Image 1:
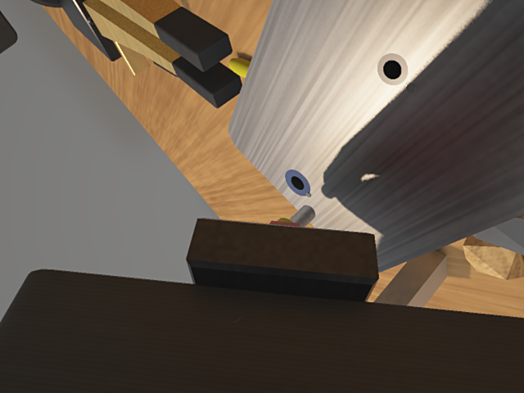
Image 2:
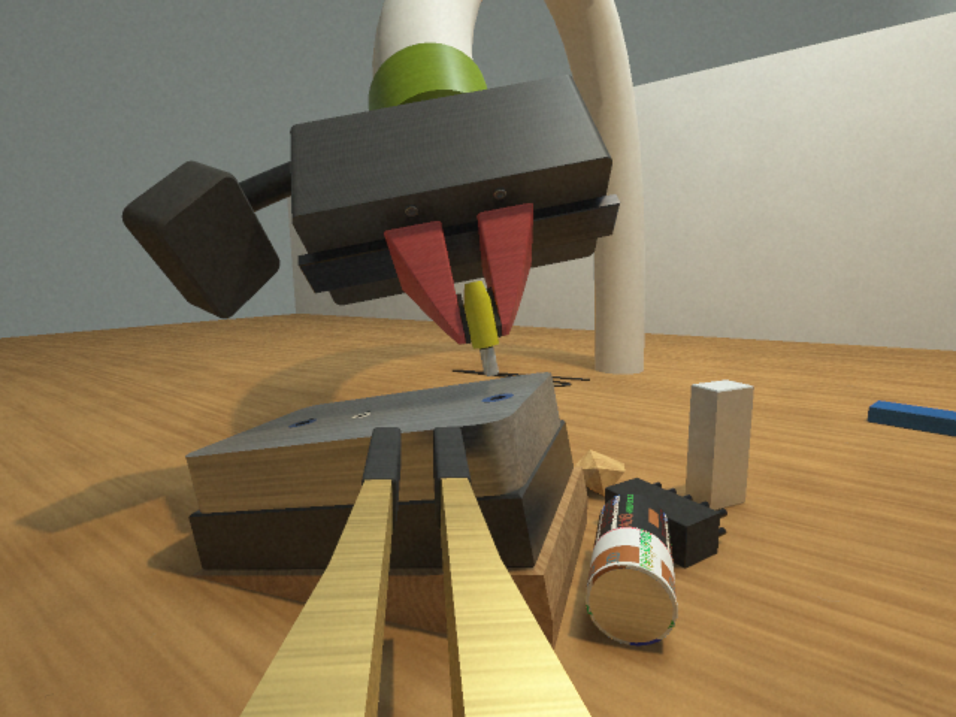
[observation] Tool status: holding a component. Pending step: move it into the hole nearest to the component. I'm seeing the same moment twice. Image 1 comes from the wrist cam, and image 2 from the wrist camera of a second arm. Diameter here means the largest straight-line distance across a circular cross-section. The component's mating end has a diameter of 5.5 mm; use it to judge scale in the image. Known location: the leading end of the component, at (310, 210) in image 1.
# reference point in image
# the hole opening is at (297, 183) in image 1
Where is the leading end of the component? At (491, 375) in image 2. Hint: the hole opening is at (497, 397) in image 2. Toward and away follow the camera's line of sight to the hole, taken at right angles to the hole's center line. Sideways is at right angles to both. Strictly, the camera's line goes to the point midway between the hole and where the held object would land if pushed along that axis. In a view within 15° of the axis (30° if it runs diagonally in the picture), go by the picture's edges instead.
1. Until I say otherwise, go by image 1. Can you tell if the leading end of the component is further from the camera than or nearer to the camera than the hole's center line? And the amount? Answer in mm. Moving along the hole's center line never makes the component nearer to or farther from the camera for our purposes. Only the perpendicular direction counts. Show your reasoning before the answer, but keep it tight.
Image 1: leading end at (310, 210), hole at (297, 183)
Image 2: leading end at (491, 375), hole at (497, 397)
Let g be the gap along the axis, d the offset away from image 1's camera, and s the offset downward in image 1
s ≈ 9.9 mm
In image 1 it looks 2.9 mm out along the axis: 0.82 g + 0.57 d - 0.03 s = 2.9
In image 2 it looks -0.4 mm across the axis (right is positive): 0.93 d + 0.36 s = -0.4
Solving: g = 6.9 mm, d = -4.3 mm
=> 4.3 mm nearer
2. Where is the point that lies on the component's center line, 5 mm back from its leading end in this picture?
(301, 218)
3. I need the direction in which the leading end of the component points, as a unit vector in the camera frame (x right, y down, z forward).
[0.66, -0.57, 0.49]
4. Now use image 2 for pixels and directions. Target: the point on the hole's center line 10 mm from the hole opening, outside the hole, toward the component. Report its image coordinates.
(492, 370)
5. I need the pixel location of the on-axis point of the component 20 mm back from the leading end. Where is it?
(481, 322)
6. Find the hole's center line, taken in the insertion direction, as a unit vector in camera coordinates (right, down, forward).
[0.20, 0.98, 0.10]
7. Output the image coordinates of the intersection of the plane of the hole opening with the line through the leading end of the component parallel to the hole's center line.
(495, 392)
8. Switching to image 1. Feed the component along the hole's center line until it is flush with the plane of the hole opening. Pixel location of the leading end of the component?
(322, 198)
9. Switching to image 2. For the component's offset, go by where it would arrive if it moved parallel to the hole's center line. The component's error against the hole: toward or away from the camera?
Away
